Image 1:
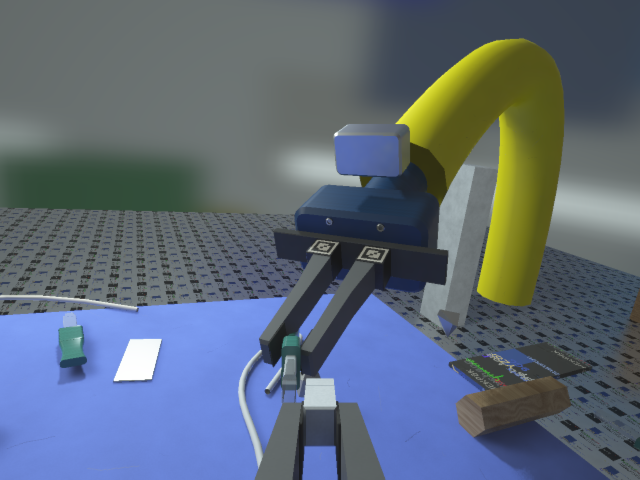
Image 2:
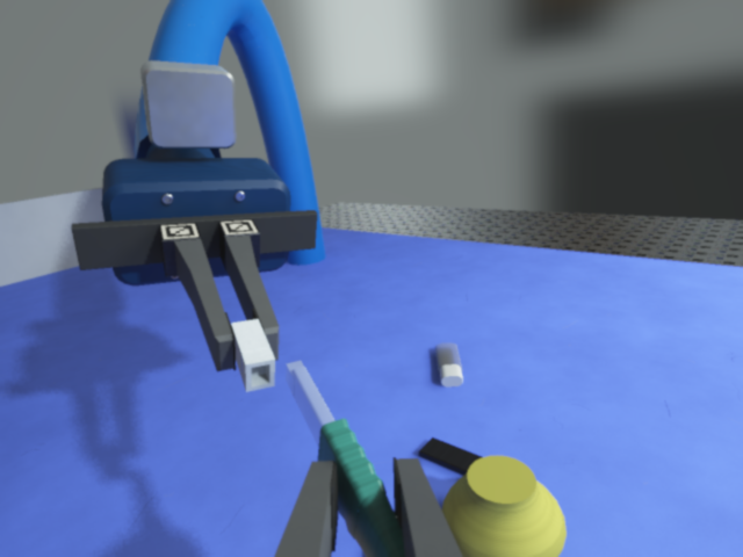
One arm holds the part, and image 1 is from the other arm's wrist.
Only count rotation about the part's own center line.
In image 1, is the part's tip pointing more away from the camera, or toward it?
toward
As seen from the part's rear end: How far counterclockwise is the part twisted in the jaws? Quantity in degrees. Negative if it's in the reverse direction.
-8
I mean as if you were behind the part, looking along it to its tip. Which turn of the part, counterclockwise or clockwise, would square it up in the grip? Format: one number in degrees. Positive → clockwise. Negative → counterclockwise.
-8
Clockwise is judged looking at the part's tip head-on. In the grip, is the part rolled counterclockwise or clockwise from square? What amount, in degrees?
8° counterclockwise
